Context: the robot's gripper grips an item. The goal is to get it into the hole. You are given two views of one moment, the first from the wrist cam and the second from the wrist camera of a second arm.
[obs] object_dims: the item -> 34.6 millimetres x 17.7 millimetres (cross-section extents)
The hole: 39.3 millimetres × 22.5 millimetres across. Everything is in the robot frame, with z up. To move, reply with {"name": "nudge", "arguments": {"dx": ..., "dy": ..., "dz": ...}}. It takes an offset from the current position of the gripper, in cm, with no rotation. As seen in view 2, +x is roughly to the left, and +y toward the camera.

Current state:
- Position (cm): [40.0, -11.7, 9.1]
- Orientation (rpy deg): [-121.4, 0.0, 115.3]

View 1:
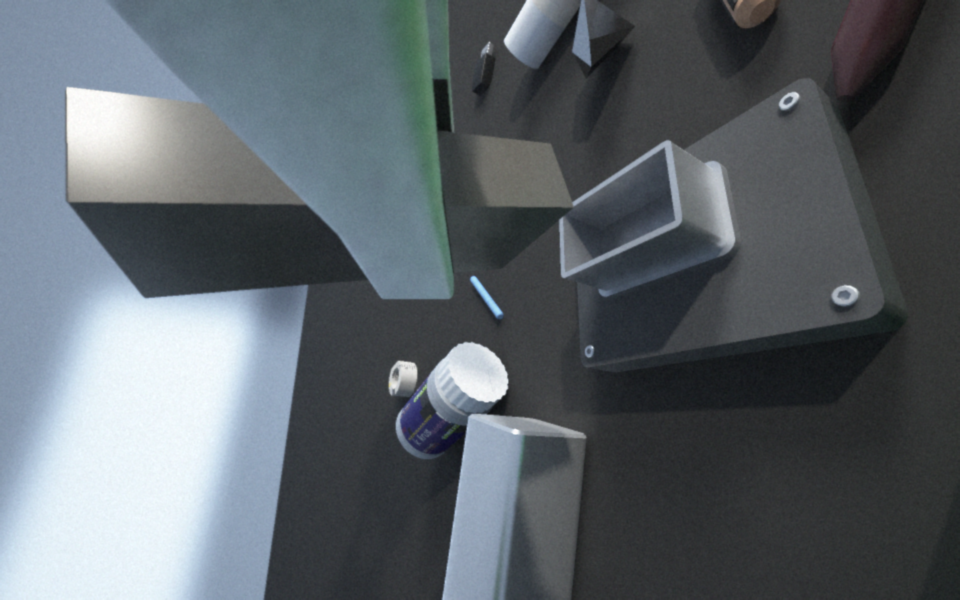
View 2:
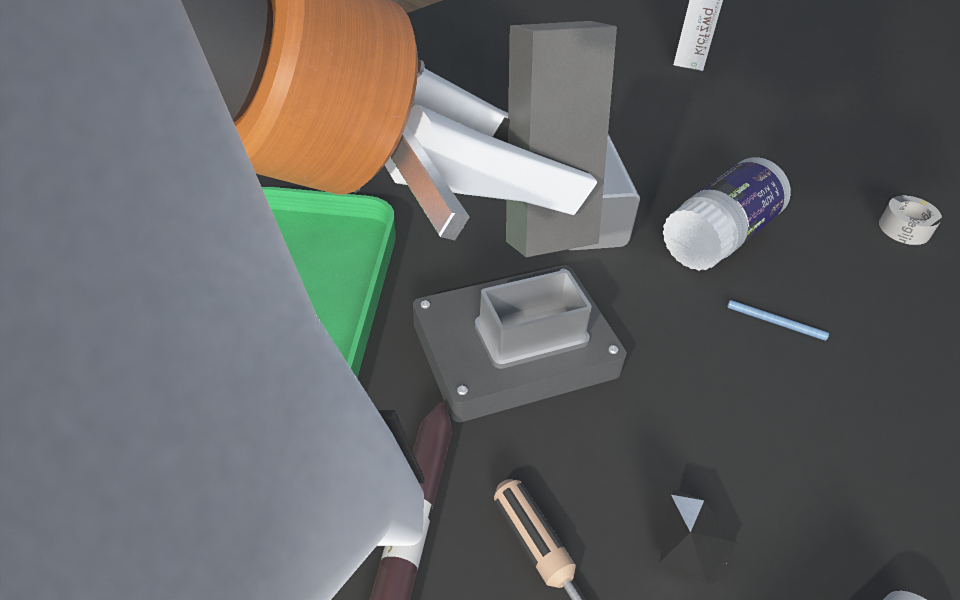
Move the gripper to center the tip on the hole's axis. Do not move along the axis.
{"name": "nudge", "arguments": {"dx": 0.5, "dy": 0.7, "dz": 0.0}}
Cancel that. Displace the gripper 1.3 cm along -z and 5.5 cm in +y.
{"name": "nudge", "arguments": {"dx": 0.0, "dy": 5.5, "dz": -1.3}}
